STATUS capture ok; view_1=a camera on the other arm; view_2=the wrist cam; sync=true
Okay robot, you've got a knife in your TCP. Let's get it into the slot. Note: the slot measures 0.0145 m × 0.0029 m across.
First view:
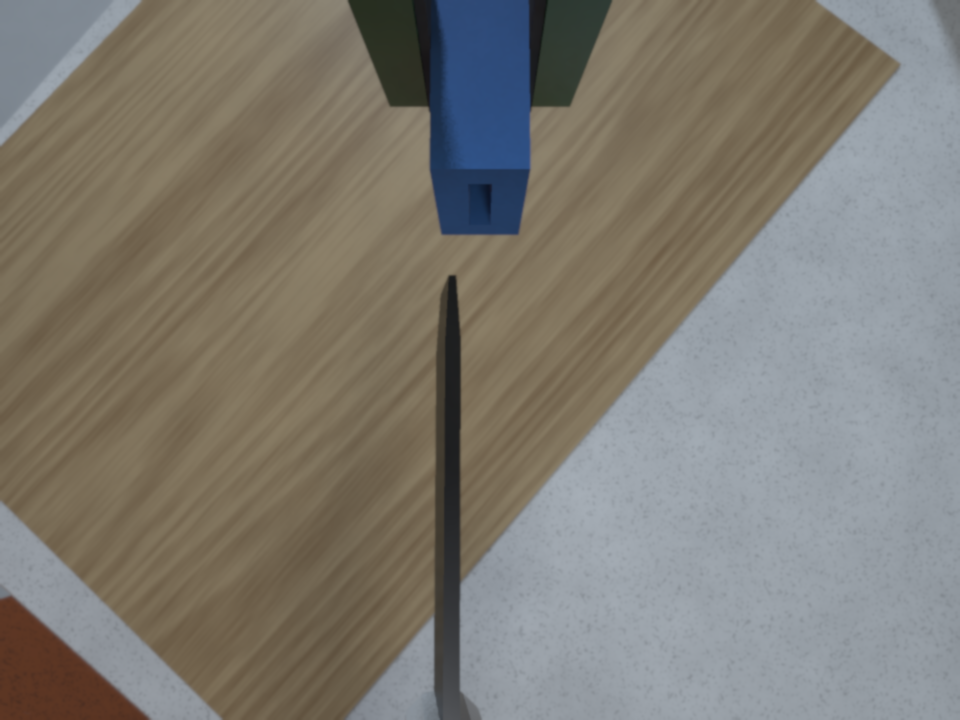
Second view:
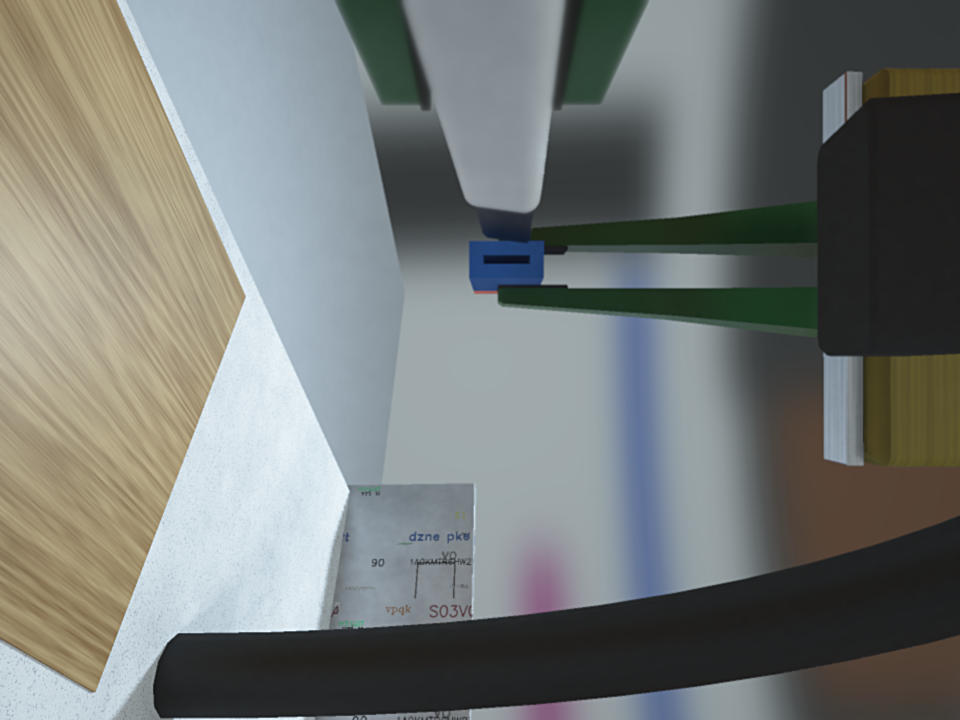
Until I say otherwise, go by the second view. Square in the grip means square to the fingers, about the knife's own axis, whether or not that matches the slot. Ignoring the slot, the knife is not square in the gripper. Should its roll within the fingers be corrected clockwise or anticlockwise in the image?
Anticlockwise

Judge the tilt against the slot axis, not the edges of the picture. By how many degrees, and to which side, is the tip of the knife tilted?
2° to the right

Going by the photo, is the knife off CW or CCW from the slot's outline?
It's off 8° CW.

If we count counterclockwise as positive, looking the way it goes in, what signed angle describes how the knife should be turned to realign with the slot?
8°

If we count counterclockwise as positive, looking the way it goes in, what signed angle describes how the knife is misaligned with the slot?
-8°

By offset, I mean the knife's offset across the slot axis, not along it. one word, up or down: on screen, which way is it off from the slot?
up
